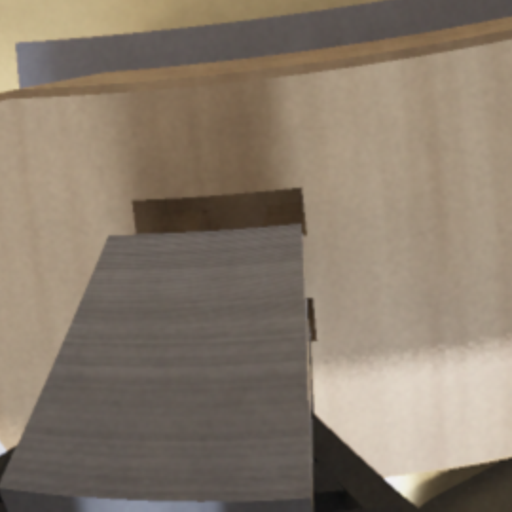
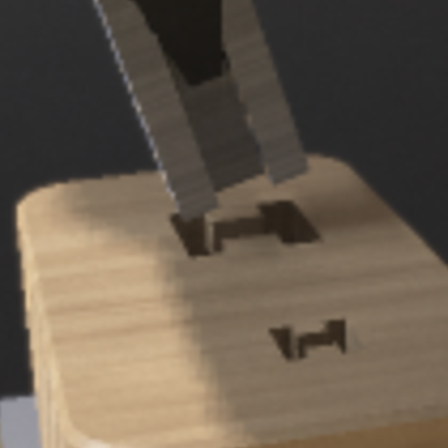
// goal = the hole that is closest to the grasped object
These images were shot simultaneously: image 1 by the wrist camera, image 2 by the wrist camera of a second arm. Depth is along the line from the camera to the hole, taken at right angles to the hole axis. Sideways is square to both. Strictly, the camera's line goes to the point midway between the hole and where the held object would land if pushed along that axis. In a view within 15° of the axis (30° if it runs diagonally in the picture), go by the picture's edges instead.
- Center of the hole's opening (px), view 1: (224, 274)
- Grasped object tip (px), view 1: (214, 305)
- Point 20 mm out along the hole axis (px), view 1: (192, 346)
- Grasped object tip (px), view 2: (234, 174)
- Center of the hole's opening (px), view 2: (243, 227)
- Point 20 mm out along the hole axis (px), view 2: (234, 90)
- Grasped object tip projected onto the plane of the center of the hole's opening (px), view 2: (237, 228)
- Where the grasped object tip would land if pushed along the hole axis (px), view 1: (225, 280)
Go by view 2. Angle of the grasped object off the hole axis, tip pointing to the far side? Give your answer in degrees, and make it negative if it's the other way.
5
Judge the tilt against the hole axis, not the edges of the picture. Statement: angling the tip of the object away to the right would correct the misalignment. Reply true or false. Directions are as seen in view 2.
false
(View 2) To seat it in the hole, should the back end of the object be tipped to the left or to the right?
right
